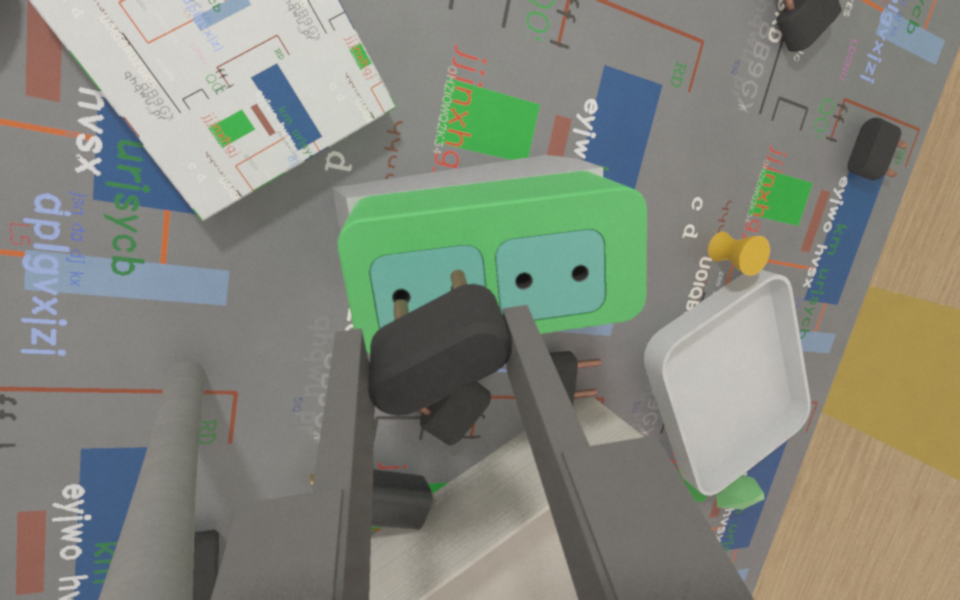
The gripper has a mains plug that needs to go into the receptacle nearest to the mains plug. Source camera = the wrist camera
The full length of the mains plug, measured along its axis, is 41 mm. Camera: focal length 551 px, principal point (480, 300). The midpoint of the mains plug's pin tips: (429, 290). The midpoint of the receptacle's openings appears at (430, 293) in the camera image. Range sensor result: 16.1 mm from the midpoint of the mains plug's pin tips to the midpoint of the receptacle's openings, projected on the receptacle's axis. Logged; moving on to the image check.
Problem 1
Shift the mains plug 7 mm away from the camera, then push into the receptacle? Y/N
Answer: No. Tilt the mains plug's rear end 10° towards the camera, pivoting on its tip. Twist it 23° clockwise, as seen from its rear end. Then make that move, and push it straight in.

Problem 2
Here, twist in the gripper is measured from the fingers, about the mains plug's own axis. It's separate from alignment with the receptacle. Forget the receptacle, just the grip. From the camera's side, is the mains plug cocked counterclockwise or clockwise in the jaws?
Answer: counterclockwise

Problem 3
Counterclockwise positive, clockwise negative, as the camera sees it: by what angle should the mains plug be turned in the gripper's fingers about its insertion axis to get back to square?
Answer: -23°

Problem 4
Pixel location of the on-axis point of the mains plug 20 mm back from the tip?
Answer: (434, 326)

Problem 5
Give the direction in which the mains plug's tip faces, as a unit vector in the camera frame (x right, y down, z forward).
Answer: [-0.15, -0.49, 0.86]

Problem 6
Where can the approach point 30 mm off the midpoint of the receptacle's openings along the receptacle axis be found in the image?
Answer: (434, 329)

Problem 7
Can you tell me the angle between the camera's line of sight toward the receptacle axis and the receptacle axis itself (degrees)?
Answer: 19

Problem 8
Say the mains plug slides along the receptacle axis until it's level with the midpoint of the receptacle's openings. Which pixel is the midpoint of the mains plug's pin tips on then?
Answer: (427, 274)
